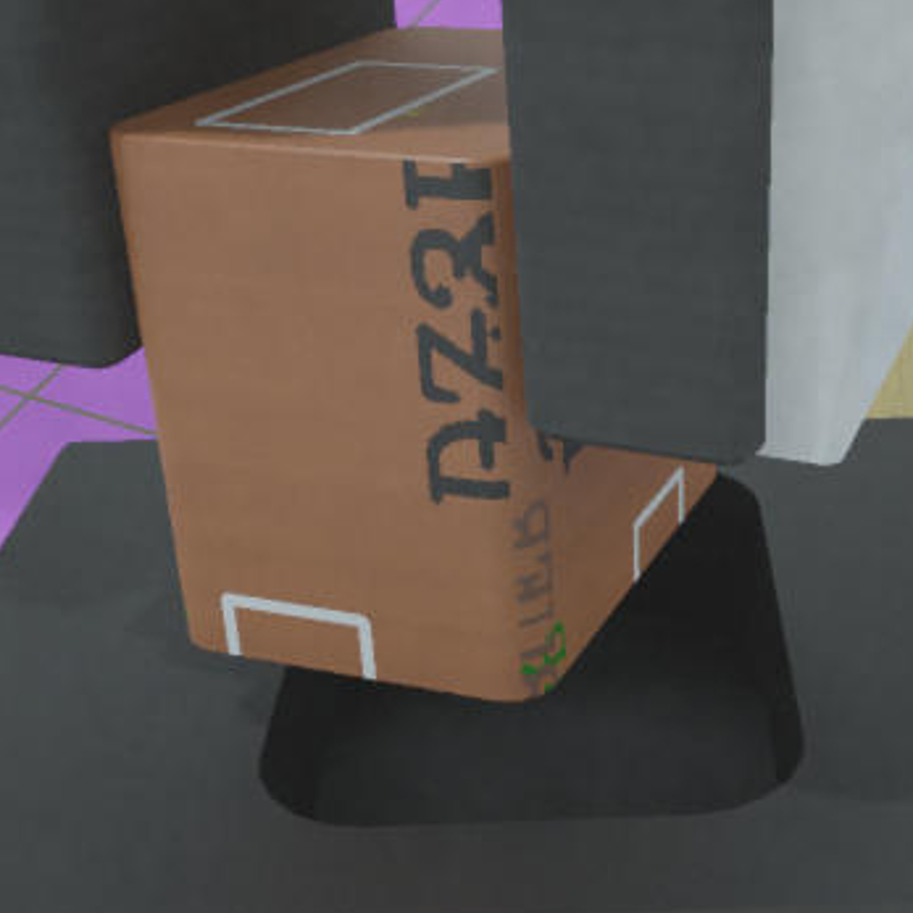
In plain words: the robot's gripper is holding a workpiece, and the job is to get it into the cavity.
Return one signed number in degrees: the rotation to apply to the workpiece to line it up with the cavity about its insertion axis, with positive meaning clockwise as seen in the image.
-21.3

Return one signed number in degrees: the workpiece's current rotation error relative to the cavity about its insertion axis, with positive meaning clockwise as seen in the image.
21.3

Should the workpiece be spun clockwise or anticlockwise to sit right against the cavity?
anticlockwise

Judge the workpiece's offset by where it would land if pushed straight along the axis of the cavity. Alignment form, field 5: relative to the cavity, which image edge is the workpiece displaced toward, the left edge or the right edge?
Left edge

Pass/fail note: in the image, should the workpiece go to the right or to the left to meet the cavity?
To the right

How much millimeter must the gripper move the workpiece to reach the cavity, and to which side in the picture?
2.6 mm to the right

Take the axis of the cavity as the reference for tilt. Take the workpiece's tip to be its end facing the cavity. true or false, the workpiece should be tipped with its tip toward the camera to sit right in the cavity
false

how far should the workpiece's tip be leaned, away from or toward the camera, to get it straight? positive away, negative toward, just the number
+3.0°

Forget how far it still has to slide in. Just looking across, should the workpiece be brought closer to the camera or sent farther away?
closer
